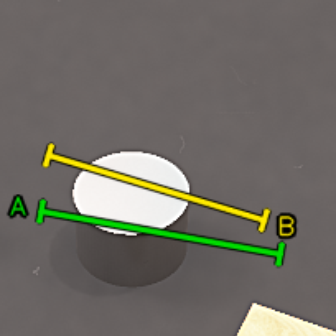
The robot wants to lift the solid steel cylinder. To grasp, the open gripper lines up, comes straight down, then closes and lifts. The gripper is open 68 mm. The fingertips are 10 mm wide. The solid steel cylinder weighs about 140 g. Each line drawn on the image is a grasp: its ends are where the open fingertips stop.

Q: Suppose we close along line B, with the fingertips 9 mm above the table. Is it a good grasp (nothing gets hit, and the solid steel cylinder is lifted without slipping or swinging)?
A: No
